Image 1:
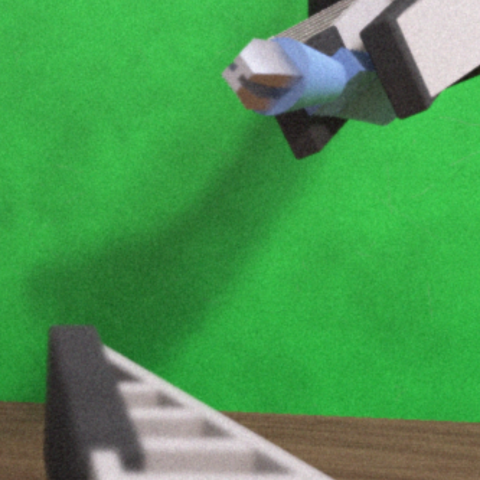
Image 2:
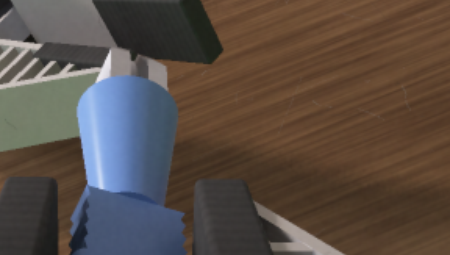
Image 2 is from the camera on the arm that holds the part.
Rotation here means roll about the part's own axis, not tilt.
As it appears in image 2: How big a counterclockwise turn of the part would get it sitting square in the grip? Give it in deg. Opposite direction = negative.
+21
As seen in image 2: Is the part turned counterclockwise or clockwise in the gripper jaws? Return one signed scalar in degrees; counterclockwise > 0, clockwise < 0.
-21
